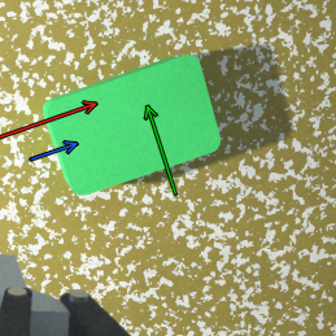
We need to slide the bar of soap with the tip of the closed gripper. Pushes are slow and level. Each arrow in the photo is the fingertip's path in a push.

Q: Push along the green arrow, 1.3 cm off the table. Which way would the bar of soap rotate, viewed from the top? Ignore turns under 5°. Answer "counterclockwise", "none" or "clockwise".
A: counterclockwise
